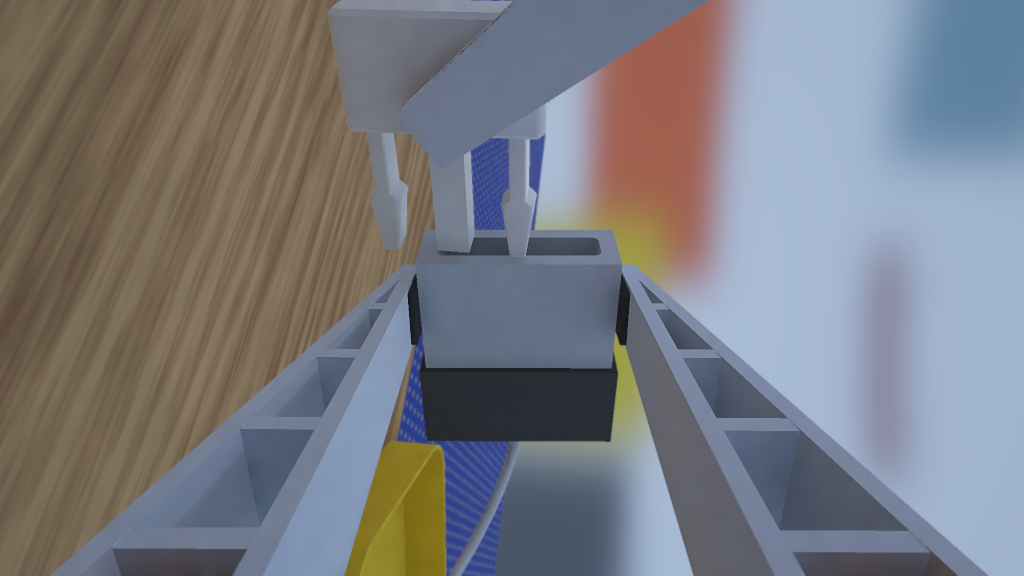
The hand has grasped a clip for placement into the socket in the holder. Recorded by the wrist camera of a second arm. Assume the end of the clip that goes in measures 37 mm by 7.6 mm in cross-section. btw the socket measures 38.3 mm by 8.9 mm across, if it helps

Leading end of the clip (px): (456, 244)
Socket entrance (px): (518, 246)
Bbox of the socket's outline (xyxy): [435, 237, 602, 255]
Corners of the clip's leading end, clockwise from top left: (392, 231), (528, 239), (525, 257), (383, 248)
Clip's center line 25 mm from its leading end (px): (449, 145)
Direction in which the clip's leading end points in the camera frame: [0.01, 0.79, 0.61]
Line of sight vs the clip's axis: 57°
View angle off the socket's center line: 62°
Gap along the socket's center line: 0.6 mm
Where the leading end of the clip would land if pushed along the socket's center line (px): (456, 246)

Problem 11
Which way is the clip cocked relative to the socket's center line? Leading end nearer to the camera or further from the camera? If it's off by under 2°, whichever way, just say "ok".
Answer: Further

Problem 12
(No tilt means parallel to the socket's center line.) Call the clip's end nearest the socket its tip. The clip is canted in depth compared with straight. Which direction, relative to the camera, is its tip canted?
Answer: Away from the camera

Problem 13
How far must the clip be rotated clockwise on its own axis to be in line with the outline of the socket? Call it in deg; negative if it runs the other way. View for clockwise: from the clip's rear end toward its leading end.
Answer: -6

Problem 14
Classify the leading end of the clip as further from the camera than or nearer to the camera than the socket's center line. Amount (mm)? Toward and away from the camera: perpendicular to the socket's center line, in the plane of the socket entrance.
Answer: Further, 0.7 mm

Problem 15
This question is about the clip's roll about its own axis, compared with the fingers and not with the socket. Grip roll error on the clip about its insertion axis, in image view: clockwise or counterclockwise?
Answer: clockwise

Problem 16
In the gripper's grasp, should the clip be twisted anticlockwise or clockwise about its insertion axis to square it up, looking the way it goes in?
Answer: Anticlockwise
